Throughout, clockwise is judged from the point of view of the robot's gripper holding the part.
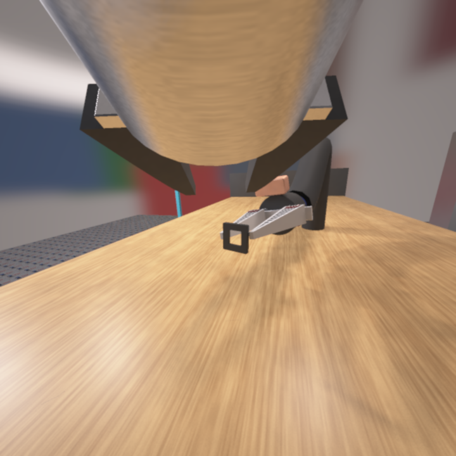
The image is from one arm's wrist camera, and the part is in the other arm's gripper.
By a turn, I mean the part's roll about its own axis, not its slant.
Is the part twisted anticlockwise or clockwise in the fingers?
Anticlockwise
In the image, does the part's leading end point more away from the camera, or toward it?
Toward
